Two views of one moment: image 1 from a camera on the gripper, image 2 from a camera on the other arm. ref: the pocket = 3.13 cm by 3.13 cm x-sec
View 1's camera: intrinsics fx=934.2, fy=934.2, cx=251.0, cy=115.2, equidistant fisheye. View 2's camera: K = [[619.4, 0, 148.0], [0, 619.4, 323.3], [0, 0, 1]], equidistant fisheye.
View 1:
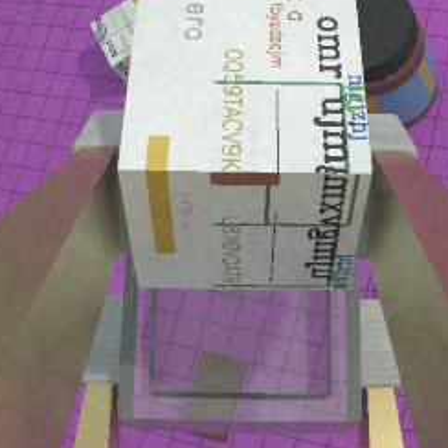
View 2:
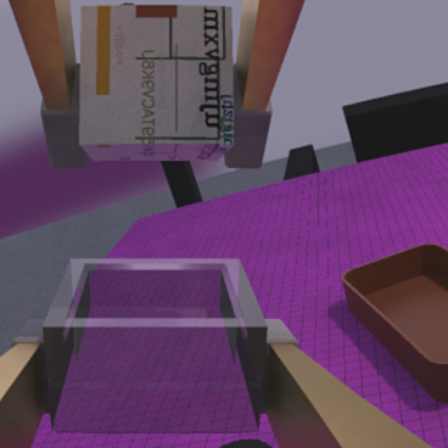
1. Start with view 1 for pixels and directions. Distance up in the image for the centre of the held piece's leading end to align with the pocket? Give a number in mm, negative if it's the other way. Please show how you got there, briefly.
Leading end at (244, 202), pocket at (241, 303)
Gap along the axis ≈ 27.4 mm
Pushed straight in, it lands at (243, 253)
Its miss has a component of 49.7 px up in the image
Scale that way ≈ 5.51 px/mm
Offset = 49.7 / 5.51 = 9.0 mm
=> -9.0

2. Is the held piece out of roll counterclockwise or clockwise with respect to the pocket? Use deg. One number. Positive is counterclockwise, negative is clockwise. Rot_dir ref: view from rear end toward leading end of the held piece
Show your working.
Across its leading end, its midline runs from (145, 200) to (342, 203)
Matched to the pocket, that would run from (145, 200) to (342, 203)
So it's rolled about 0°
=> 0

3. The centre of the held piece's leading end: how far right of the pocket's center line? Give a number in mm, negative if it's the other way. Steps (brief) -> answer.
Leading end at (244, 202), pocket at (241, 303)
Gap along the axis ≈ 27.4 mm
Pushed straight in, it lands at (243, 253)
Its miss has a component of 2.0 px right
Scale that way ≈ 5.72 px/mm
Offset = 2.0 / 5.72 = 0.3 mm
=> 0.3

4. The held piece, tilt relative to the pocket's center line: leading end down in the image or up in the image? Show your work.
Leading end at (244, 202)
20 mm back along its center line: (245, 118)
If it were straight, that would be at (244, 151)
The difference has a component of 35.6 px up in the image
At about 7.04 px/mm, that's 35.6 / 7.04 = 5.1 mm
Its rear end leans asin(5.1 / 20) = 15° that way, so its leading end points down in the image
=> down
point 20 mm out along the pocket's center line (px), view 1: (241, 273)
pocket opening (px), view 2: (155, 287)
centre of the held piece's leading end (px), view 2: (156, 153)
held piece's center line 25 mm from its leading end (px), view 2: (156, 42)
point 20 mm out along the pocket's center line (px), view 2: (155, 195)
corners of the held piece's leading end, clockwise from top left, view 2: (79, 144), (233, 144), (217, 161), (93, 161)
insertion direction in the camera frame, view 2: [0.00, 0.92, 0.40]
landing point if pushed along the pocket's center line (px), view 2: (156, 273)

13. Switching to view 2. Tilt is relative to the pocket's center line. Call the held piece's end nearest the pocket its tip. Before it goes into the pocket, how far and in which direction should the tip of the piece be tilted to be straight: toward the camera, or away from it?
15° away from the camera
